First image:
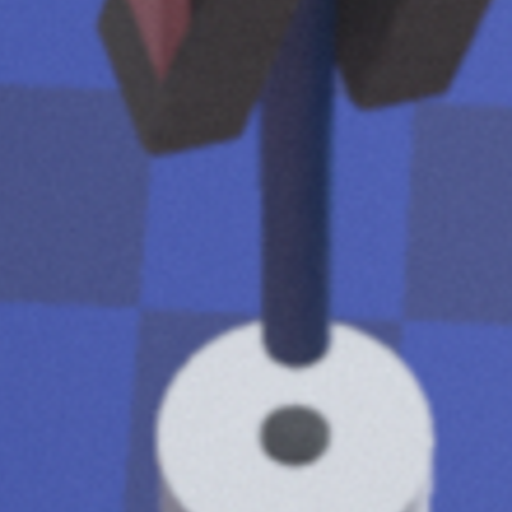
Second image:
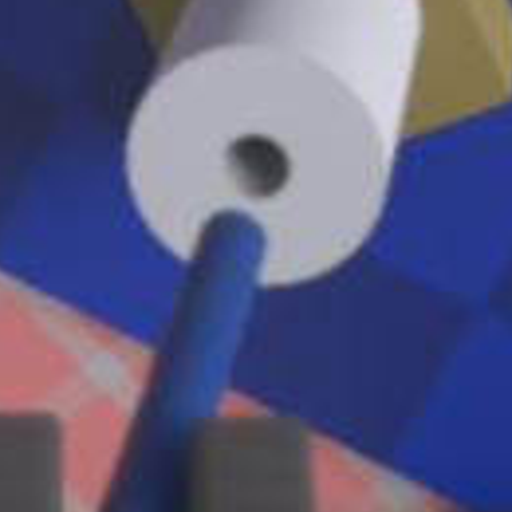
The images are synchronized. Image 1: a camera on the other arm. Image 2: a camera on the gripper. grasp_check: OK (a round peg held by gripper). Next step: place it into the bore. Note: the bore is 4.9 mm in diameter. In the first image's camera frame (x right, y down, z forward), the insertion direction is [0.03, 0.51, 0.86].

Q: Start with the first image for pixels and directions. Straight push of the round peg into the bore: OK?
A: Yes. It's lined up and straight, so guide it straight in.
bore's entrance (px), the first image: (294, 435)
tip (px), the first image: (296, 339)
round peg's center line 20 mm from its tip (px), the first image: (296, 165)
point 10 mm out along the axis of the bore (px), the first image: (295, 357)
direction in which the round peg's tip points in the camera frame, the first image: [0.03, 0.51, 0.86]
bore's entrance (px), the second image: (255, 166)
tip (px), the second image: (232, 241)
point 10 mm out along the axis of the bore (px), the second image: (235, 227)
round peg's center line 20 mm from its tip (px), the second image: (184, 385)
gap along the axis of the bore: 12.1 mm
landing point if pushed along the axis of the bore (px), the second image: (257, 167)
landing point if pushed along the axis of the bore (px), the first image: (296, 434)
